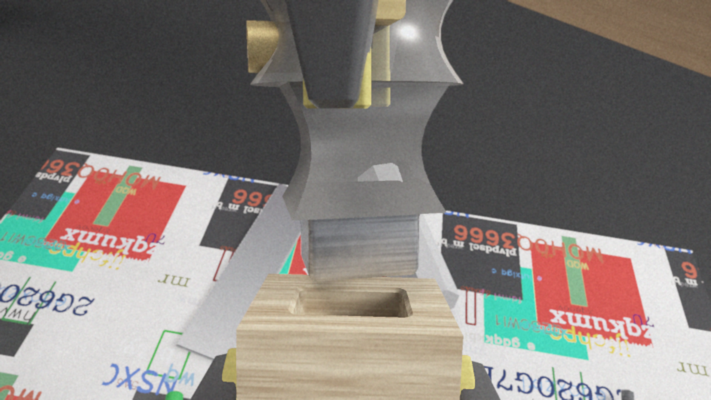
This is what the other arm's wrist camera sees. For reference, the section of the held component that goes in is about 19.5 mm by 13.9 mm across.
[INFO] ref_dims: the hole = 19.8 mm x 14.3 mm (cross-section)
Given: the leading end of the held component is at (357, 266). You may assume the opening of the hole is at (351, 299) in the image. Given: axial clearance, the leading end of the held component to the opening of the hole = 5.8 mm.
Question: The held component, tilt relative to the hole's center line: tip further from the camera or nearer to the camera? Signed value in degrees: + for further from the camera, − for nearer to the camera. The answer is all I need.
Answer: 2
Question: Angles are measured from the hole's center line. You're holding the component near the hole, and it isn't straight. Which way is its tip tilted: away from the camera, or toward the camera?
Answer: away
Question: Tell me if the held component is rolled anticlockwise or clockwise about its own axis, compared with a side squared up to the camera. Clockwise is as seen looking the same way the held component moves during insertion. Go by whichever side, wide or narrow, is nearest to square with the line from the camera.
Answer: Anticlockwise
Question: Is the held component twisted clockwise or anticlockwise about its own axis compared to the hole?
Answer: Anticlockwise
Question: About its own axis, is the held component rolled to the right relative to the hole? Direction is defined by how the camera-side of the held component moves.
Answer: Yes
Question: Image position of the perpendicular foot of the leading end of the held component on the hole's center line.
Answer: (351, 269)
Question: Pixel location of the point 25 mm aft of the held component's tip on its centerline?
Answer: (357, 129)
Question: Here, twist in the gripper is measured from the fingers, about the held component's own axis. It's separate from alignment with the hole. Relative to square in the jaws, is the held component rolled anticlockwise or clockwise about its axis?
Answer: Anticlockwise
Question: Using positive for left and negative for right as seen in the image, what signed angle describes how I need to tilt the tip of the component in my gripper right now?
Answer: 2°
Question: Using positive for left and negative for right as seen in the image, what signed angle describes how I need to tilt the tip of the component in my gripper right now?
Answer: 2°
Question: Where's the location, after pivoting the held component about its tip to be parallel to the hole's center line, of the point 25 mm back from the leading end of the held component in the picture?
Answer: (362, 129)
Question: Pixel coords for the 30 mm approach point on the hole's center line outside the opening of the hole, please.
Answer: (356, 133)
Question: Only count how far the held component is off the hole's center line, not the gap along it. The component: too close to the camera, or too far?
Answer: Too far
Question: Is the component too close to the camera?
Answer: No.
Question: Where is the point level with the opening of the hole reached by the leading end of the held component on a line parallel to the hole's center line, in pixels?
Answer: (356, 296)
